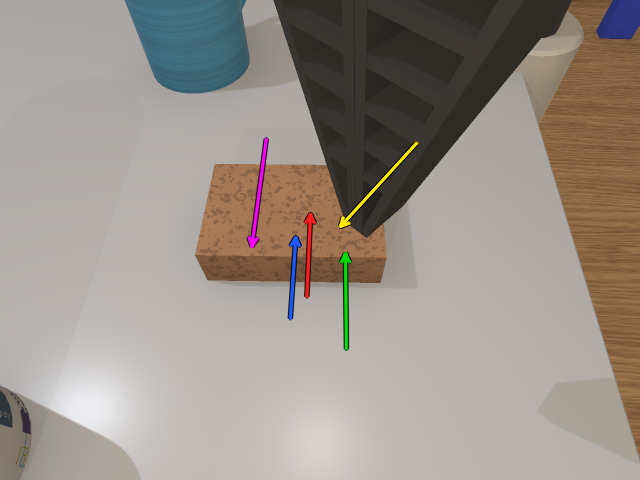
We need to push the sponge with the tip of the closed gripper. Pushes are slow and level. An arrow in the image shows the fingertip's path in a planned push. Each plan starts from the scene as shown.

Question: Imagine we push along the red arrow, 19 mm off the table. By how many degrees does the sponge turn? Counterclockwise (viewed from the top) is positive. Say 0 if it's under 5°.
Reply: 25

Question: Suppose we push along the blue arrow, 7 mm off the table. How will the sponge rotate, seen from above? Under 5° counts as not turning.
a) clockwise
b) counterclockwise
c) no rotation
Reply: c

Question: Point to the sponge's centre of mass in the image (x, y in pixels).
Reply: [295, 221]
